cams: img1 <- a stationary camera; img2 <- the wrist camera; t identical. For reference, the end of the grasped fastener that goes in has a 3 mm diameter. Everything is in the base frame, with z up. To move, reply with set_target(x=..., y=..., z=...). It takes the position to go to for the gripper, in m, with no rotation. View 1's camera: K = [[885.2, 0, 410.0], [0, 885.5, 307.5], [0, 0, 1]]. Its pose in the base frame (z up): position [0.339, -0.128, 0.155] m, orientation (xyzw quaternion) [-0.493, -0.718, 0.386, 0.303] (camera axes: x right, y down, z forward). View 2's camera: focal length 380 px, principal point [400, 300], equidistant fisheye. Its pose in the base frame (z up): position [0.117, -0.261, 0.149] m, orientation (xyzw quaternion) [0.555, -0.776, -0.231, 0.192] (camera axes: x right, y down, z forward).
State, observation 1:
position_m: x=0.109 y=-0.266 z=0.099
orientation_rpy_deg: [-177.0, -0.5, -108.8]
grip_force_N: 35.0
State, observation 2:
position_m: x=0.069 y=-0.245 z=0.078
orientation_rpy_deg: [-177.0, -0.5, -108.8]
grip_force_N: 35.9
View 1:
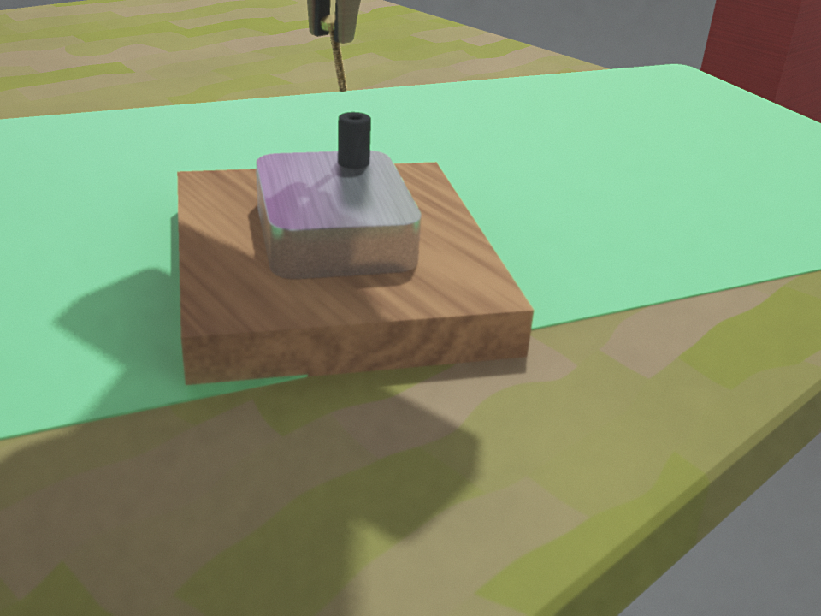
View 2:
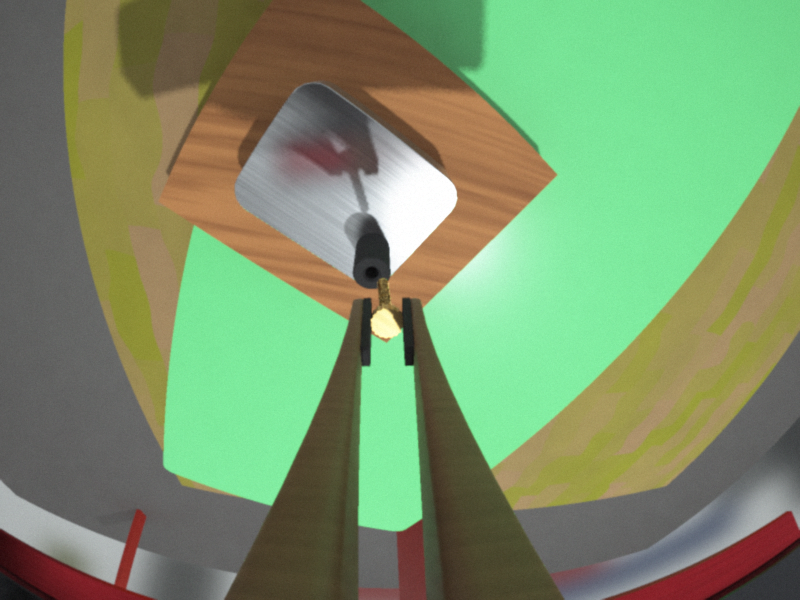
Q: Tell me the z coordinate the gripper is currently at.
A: 0.078

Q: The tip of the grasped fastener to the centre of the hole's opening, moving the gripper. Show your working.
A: Now at x=0.069 y=-0.245 z=0.078
Move by x=-0.001 y=0.004 z=-0.009
x: 0.069 - 0.001 = 0.068
y: -0.245 + 0.004 = -0.241
z: 0.078 - 0.009 = 0.069
Answer: set_target(x=0.068, y=-0.241, z=0.069)

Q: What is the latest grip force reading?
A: 35.9 N

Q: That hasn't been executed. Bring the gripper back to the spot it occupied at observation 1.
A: set_target(x=0.109, y=-0.266, z=0.099)

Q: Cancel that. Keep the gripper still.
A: set_target(x=0.069, y=-0.245, z=0.078)
